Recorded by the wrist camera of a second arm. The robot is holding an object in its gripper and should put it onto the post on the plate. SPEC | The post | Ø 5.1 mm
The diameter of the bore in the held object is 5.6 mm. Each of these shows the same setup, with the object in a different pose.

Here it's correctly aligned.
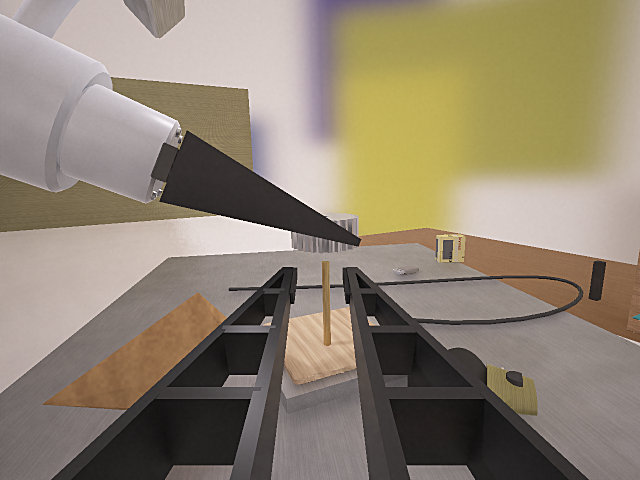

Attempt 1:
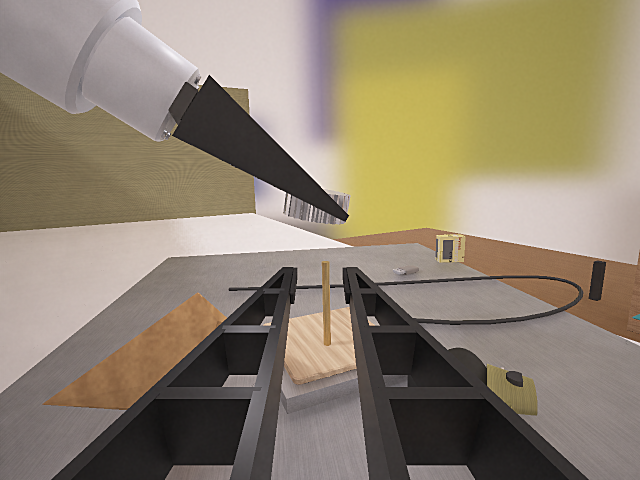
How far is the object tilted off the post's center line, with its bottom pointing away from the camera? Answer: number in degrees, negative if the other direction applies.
1
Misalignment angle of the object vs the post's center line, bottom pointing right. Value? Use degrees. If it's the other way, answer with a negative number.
-11
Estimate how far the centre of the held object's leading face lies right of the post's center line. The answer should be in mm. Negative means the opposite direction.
-6.6
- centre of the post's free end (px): (325, 261)

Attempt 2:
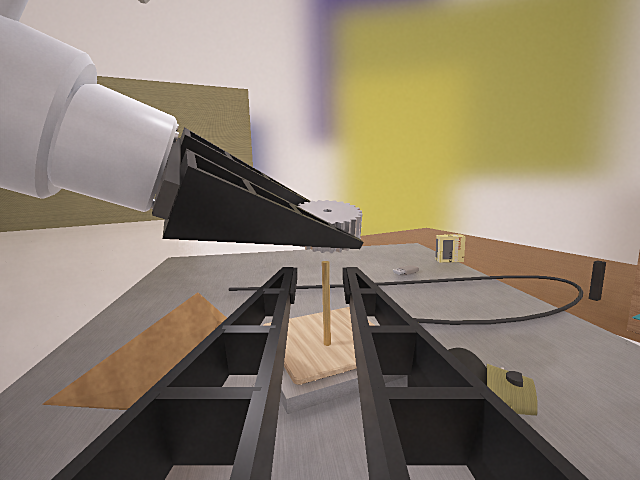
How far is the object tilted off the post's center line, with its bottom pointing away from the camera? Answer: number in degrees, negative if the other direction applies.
13
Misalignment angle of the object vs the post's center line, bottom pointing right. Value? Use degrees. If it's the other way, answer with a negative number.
-3
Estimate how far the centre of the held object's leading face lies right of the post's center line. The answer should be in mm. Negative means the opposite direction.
1.0
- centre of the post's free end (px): (325, 261)

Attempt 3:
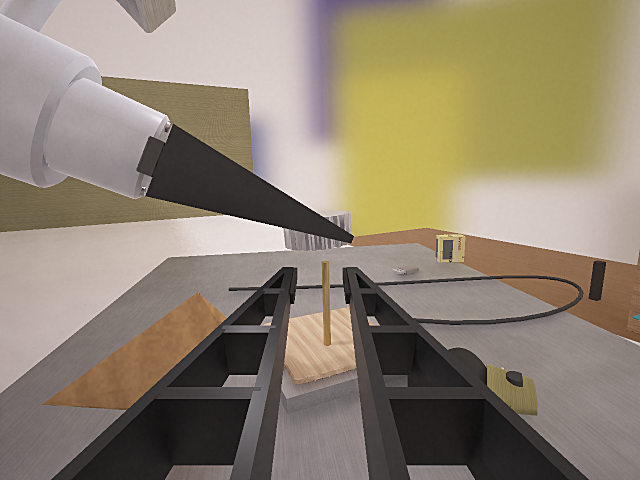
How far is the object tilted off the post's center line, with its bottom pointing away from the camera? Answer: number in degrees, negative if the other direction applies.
-1
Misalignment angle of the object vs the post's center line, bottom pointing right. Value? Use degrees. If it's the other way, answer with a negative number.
4
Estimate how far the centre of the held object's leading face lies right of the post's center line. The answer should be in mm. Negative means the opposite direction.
-4.0
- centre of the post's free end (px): (325, 261)

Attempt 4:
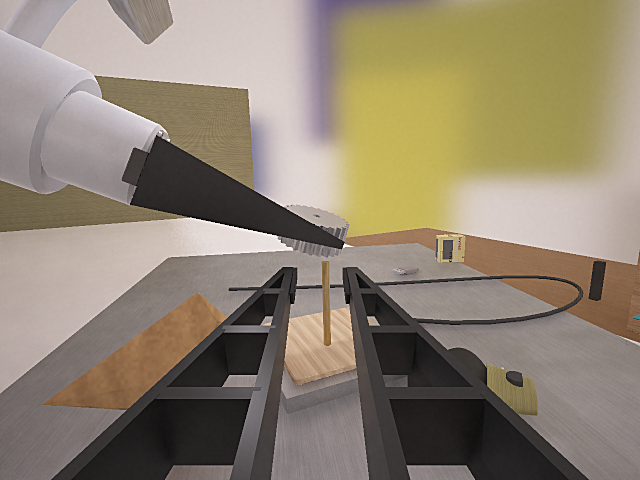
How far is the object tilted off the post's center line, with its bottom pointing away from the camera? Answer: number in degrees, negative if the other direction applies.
8
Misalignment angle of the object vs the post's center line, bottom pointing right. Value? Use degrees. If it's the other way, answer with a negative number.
-16
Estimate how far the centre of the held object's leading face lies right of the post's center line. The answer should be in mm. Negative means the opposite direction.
-10.4
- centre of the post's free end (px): (325, 261)

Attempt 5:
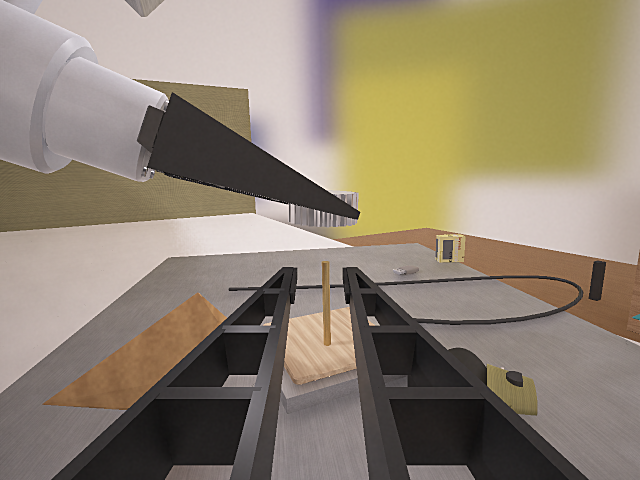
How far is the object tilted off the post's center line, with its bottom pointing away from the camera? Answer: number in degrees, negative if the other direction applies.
1
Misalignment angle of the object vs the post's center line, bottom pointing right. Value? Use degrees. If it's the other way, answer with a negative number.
-3
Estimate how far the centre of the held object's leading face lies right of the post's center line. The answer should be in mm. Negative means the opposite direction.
-1.1
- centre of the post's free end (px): (325, 261)

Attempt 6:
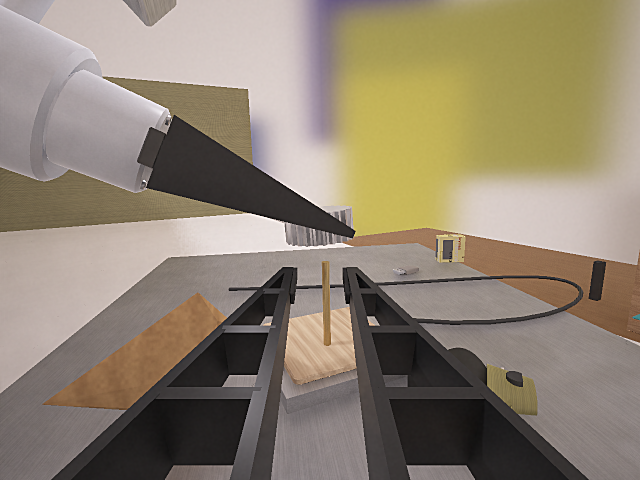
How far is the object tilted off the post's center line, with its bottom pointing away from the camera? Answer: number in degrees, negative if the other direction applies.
0
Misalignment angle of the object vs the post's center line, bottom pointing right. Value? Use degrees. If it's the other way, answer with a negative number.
4
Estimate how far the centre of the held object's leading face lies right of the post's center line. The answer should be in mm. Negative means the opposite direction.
-3.1
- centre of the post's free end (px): (325, 261)

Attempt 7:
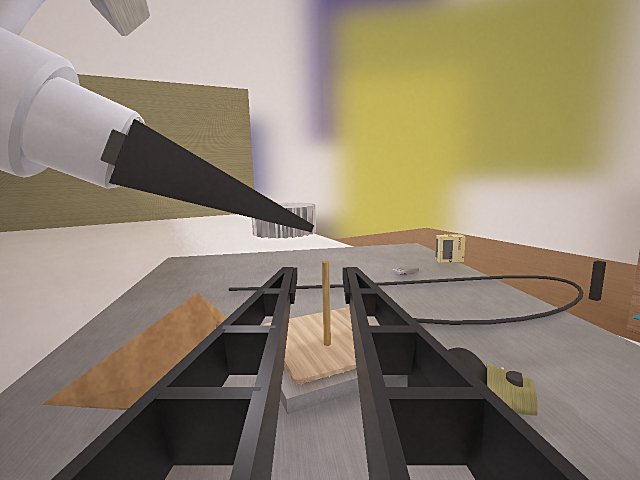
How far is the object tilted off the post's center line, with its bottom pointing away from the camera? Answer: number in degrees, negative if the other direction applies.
0
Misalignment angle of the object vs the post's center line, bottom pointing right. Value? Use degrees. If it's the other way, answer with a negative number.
0
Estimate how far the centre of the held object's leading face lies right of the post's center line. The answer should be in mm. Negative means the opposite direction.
-27.3
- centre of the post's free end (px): (325, 261)
